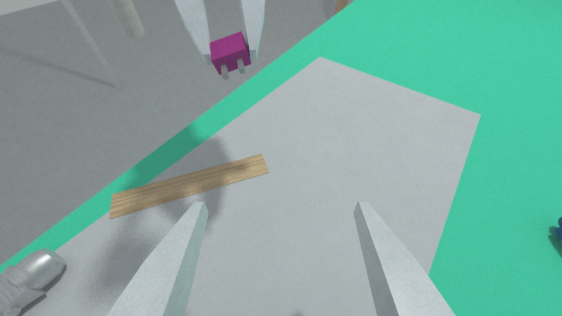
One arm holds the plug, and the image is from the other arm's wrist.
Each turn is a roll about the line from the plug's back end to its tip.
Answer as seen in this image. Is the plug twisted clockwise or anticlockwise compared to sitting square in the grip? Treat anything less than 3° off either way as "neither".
anticlockwise

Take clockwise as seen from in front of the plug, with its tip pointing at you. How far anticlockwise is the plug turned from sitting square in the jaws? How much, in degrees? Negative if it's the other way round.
15
